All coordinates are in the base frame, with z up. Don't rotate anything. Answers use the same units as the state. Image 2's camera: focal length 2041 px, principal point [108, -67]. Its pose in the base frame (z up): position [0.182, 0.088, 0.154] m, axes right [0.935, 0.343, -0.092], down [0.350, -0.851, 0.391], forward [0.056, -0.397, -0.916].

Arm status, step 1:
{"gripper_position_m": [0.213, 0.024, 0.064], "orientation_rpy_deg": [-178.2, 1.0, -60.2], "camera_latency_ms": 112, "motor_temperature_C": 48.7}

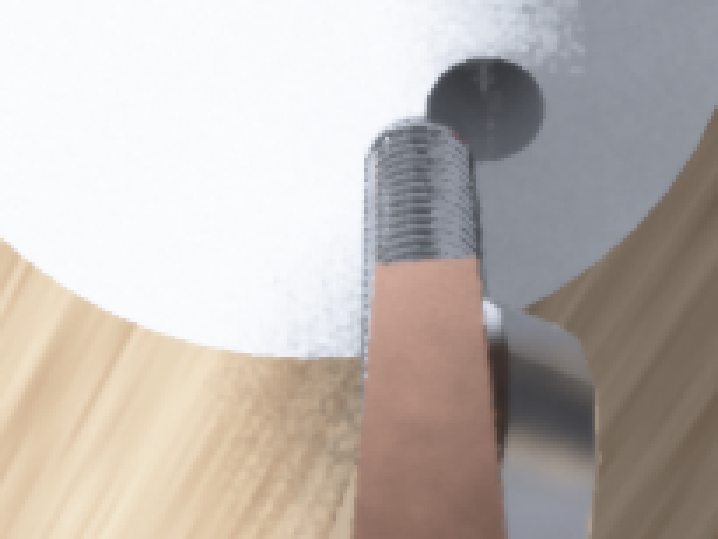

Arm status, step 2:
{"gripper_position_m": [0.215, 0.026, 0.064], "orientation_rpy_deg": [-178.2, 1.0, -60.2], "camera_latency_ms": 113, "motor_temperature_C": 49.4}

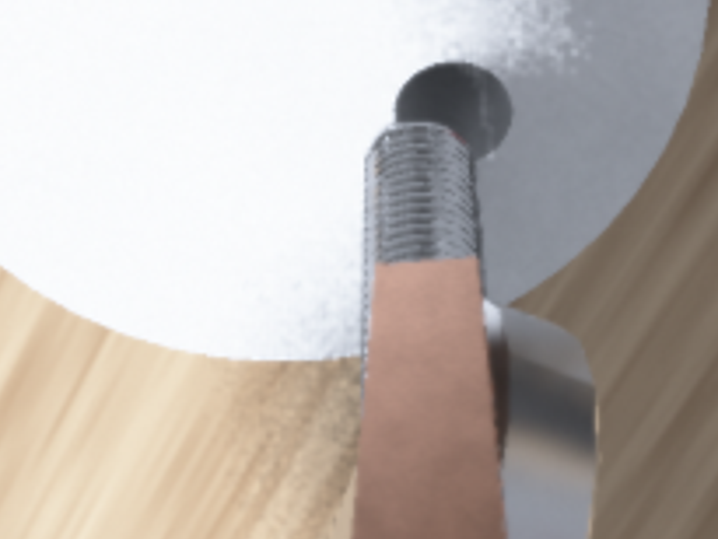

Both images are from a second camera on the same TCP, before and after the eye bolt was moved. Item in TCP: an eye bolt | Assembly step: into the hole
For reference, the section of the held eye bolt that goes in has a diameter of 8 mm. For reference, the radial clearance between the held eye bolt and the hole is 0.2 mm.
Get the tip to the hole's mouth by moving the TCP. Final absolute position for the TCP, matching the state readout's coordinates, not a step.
[0.216, 0.030, 0.063]
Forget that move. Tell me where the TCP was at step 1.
[0.213, 0.024, 0.064]
